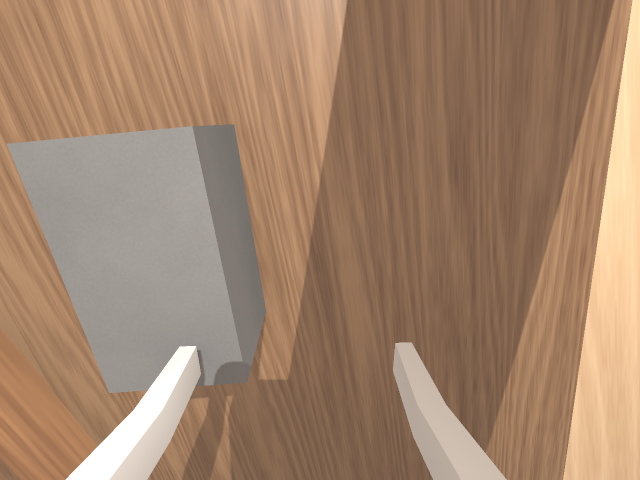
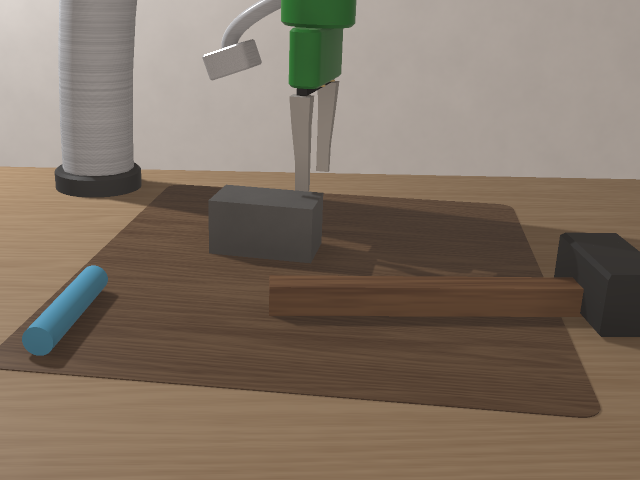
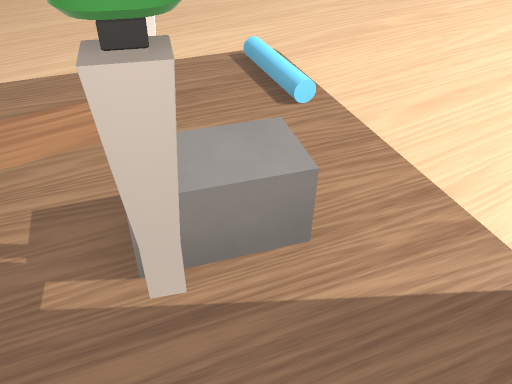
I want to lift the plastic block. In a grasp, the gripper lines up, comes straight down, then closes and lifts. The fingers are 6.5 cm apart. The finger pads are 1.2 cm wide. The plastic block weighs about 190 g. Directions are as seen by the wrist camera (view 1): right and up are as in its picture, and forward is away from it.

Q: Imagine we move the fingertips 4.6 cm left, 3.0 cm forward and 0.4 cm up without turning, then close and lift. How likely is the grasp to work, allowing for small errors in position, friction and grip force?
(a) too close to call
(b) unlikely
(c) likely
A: c

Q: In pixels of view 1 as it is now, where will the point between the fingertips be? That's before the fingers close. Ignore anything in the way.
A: (192, 323)

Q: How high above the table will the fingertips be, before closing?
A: 2.2 cm

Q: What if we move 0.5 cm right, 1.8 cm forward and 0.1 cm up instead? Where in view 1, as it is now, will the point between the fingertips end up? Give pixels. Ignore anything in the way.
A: (311, 339)
